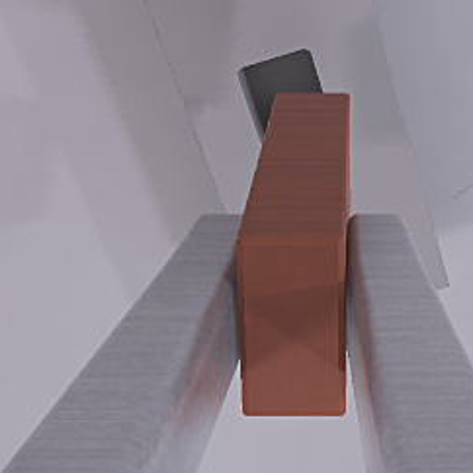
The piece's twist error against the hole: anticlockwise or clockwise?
The twist error is clockwise.
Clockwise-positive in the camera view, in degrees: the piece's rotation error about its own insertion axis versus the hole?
15.4°
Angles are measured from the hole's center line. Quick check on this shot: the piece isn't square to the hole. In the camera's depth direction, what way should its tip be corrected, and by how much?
Toward the camera, 10.3°
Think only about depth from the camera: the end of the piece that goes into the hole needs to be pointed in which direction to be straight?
Toward the camera
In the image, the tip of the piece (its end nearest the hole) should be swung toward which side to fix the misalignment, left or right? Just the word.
left
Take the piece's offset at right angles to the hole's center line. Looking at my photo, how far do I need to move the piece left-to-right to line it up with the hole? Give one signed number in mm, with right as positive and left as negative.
-2.2 mm
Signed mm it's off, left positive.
-2.2 mm
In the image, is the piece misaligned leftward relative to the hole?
No
